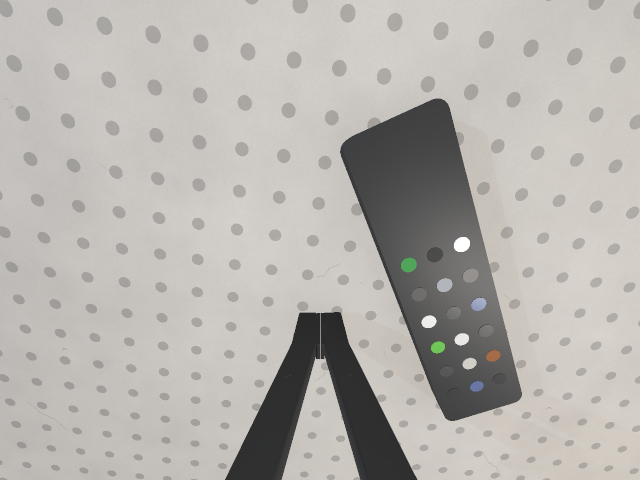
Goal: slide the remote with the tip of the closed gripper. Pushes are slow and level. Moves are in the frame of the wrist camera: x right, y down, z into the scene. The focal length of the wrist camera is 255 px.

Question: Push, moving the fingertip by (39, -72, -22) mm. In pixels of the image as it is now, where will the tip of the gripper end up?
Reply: (408, 171)

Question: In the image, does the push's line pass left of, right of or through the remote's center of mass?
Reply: Left of it

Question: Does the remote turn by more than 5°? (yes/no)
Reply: yes

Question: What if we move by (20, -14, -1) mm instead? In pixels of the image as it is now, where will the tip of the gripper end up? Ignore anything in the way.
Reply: (357, 293)

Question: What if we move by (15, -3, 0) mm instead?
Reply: (349, 313)

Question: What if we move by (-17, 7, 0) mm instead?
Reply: (287, 333)
